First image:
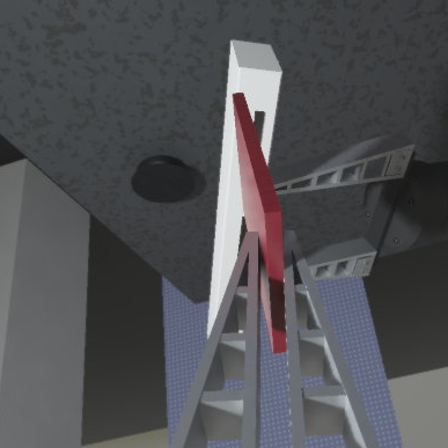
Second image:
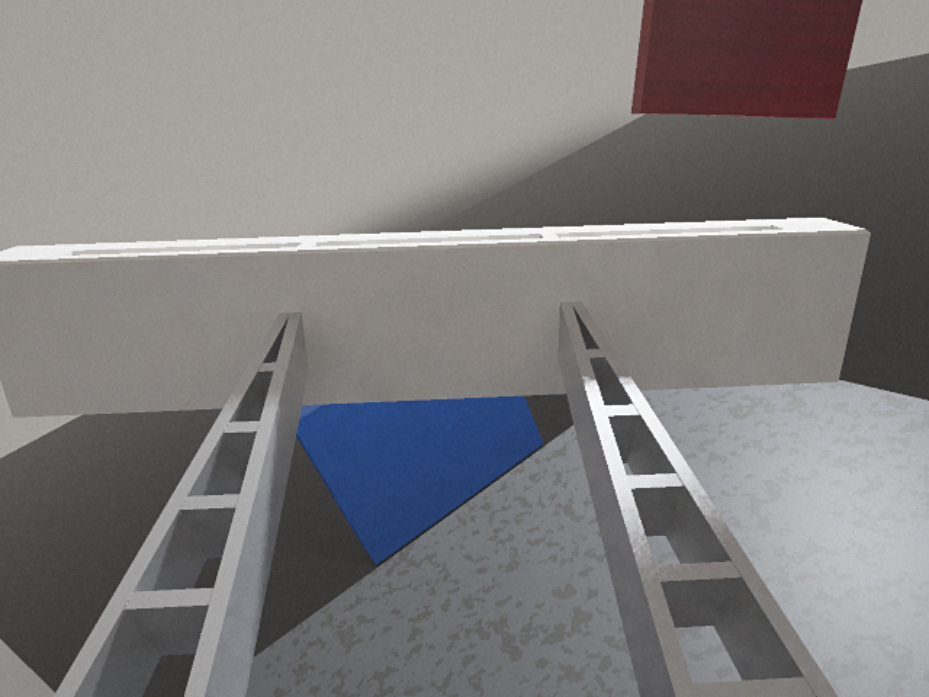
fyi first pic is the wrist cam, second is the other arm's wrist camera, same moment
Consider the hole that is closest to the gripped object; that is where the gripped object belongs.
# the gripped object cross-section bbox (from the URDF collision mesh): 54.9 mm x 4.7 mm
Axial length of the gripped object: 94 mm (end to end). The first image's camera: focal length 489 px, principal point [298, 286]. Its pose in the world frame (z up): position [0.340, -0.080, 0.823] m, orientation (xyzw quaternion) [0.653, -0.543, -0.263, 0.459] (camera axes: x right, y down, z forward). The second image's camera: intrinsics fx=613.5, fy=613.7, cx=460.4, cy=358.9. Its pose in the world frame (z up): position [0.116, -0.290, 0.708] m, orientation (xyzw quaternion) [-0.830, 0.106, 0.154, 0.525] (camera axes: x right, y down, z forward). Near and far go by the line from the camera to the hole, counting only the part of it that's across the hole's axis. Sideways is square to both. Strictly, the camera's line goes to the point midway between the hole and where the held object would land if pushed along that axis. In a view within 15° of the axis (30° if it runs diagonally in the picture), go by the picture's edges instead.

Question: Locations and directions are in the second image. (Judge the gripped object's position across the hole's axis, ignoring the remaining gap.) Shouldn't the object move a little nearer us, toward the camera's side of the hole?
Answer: Yes
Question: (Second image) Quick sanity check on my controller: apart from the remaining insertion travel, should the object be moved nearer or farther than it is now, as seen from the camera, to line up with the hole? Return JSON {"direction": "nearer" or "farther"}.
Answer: {"direction": "nearer"}
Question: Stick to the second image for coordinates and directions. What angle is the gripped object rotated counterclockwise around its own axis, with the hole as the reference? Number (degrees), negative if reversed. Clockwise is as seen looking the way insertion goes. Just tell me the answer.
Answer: 10
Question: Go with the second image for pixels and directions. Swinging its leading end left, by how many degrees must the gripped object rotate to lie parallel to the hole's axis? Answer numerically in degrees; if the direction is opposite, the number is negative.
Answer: -3
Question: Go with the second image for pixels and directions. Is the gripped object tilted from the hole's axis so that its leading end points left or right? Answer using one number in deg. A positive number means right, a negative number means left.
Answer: -3
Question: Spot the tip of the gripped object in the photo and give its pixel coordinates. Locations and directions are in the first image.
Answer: [243, 155]
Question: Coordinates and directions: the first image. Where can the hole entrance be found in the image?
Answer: [254, 165]
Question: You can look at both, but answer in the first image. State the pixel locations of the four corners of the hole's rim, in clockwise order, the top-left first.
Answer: [255, 110], [268, 111], [254, 211], [242, 211]
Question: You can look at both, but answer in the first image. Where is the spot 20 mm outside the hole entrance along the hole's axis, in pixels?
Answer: [259, 185]
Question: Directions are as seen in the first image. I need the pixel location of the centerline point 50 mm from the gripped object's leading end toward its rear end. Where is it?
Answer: [258, 214]
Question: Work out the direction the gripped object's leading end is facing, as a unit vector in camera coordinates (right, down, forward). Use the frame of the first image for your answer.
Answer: [-0.19, -0.63, 0.75]
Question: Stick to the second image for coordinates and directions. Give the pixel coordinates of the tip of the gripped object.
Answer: [735, 116]
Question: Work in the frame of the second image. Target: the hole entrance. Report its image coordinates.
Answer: [668, 231]
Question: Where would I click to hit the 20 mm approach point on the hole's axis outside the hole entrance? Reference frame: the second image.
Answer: [676, 146]
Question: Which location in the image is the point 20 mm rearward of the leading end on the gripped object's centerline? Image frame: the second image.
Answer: [751, 26]
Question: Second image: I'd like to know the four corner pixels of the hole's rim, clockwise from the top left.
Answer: [554, 233], [773, 225], [786, 229], [558, 237]
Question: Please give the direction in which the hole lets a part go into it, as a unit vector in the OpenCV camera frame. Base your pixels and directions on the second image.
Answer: [0.03, 0.93, 0.37]
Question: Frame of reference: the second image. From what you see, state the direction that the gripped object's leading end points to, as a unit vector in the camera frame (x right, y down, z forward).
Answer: [-0.02, 0.93, 0.37]
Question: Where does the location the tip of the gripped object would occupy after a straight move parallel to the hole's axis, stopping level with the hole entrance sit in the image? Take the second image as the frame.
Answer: [722, 222]
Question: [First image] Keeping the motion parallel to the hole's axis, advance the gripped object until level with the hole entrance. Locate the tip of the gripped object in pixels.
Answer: [237, 129]
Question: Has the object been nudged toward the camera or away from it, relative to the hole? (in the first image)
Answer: Toward it
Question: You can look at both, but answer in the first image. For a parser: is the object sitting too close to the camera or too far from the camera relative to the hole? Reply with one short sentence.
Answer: It is too close to the camera.
